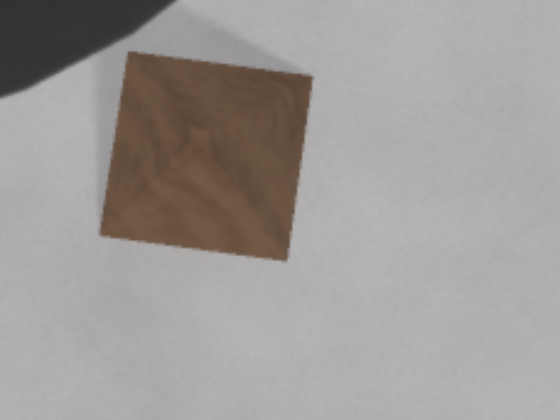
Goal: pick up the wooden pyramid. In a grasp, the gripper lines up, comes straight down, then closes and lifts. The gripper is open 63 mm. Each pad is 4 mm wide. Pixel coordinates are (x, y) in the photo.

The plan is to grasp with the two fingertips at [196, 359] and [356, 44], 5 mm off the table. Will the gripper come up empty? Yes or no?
Yes
